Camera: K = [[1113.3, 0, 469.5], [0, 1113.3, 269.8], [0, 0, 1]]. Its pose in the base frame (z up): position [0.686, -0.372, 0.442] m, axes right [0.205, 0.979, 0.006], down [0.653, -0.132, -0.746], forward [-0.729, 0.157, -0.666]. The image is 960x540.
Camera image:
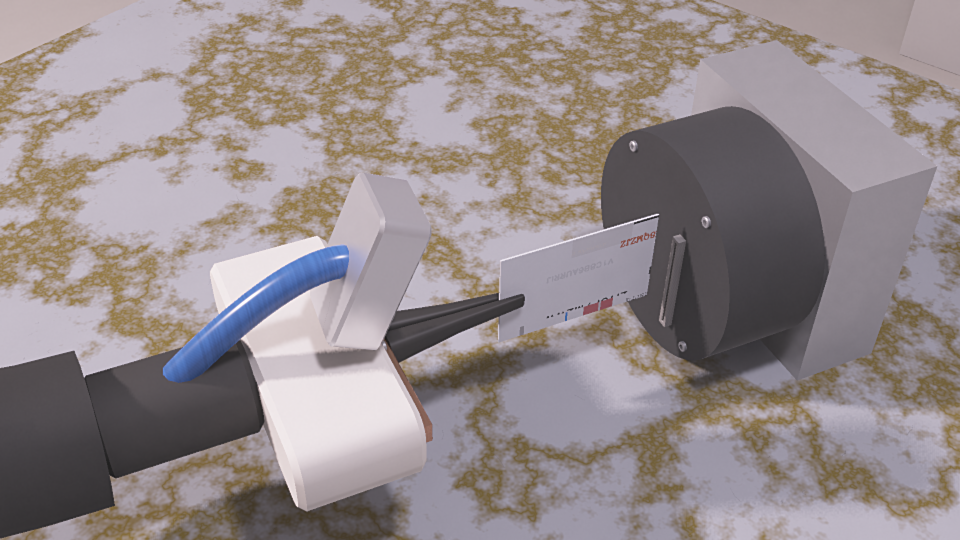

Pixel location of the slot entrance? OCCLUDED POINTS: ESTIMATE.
[668, 283]

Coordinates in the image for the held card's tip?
[652, 255]

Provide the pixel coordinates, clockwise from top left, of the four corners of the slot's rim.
[674, 243], [675, 245], [663, 320], [661, 319]

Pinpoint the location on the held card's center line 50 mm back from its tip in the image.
[565, 282]

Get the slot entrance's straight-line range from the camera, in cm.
58.4 cm

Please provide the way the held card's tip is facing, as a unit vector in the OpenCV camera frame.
[0.91, -0.27, 0.31]

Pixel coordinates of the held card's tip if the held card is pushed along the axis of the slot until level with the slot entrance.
[666, 251]

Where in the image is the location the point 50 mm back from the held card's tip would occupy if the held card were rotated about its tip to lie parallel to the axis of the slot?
[565, 282]

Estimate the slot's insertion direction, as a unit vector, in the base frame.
[-0.21, 0.98, 0.00]

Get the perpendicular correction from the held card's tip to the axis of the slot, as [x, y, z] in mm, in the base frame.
[5.6, 1.2, -17.3]

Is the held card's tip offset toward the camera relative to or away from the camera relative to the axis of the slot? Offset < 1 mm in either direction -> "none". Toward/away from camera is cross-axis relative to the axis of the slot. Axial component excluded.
toward

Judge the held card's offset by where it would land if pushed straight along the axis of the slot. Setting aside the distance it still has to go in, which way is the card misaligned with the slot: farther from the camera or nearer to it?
Nearer

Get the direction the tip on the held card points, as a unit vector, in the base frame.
[-0.21, 0.98, 0.00]

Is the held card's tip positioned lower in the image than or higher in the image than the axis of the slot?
higher

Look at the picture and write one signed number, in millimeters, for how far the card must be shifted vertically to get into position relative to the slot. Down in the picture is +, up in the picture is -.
+16.0 mm

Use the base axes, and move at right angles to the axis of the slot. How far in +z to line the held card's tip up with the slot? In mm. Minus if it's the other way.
-17.3

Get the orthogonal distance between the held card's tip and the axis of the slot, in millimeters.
18.3 mm
